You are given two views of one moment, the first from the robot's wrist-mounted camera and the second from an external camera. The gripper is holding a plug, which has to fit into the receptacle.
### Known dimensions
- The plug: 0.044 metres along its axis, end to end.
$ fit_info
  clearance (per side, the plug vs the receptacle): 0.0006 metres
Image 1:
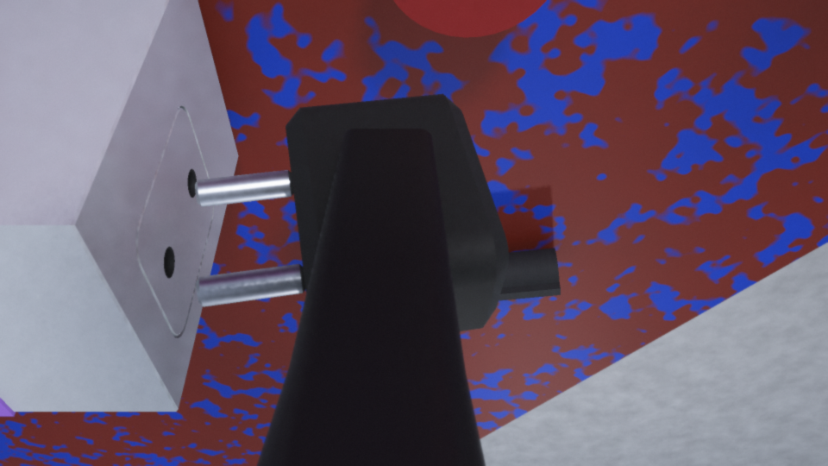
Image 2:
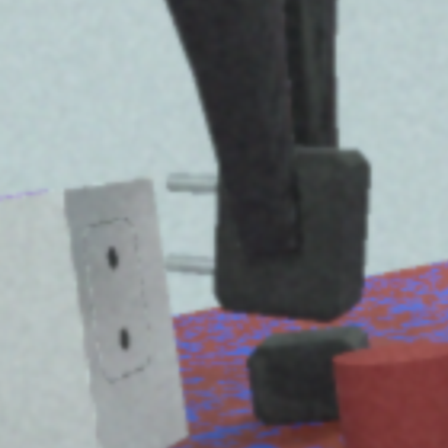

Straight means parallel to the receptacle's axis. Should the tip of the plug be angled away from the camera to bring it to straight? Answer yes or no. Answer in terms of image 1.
yes

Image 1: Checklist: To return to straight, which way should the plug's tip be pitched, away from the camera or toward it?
The tip should be pitched 9° away from the camera.

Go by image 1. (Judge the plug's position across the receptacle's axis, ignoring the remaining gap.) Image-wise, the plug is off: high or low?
Low

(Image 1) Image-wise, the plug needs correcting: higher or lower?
Higher

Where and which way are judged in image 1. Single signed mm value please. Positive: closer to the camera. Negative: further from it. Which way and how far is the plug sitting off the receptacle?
20

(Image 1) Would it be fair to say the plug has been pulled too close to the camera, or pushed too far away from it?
pulled

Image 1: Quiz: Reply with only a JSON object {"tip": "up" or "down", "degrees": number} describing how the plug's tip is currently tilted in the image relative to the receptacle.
{"tip": "down", "degrees": 7}
